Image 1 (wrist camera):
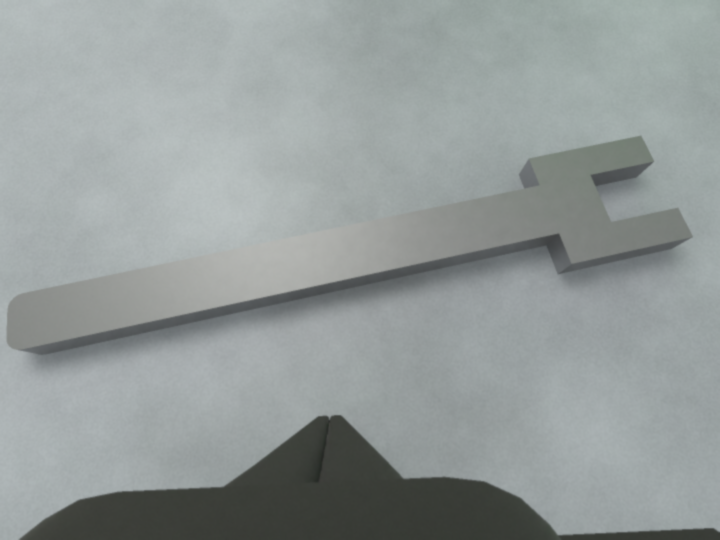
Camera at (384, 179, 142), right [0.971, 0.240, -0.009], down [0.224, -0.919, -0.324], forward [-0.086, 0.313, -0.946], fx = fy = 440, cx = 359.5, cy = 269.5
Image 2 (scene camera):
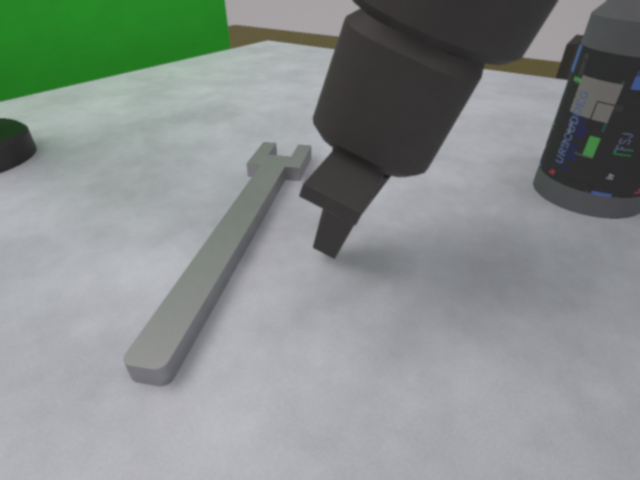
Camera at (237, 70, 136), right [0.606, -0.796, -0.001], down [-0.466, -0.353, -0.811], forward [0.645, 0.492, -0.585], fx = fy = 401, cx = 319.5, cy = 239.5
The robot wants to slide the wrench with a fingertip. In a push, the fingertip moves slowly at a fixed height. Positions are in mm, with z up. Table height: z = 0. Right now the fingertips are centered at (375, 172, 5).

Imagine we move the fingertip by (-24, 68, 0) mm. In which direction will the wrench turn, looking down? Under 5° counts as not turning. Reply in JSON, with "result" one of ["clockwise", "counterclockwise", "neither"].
{"result": "clockwise"}
